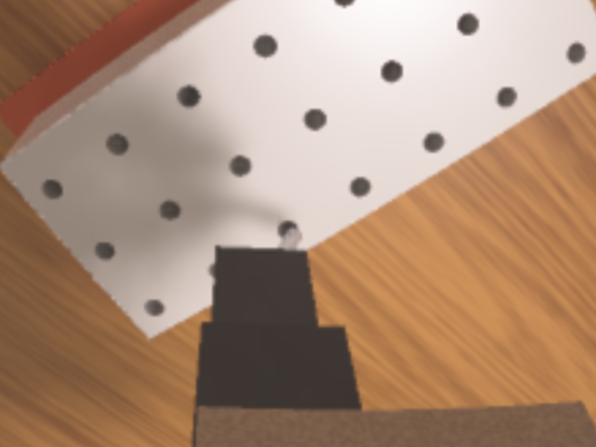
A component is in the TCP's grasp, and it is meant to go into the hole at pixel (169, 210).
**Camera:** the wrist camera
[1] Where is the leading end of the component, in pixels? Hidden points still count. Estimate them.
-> (294, 235)
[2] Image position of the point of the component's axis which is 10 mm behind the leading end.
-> (287, 247)
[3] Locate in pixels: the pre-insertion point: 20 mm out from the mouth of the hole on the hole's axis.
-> (162, 245)
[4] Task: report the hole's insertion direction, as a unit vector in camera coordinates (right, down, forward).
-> [-0.01, -0.40, 0.92]
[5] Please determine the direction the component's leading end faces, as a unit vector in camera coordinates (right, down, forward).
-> [0.23, -0.22, 0.95]
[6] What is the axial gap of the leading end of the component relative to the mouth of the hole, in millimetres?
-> 7.5
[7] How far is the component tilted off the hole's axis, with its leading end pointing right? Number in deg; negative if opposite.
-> 14.3
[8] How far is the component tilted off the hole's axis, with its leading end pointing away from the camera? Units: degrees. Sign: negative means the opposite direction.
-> 10.1
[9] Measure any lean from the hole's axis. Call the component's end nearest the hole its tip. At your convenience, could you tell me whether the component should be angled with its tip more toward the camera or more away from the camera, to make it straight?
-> Toward
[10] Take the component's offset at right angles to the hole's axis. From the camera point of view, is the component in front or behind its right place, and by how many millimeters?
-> Behind, 3.0 mm
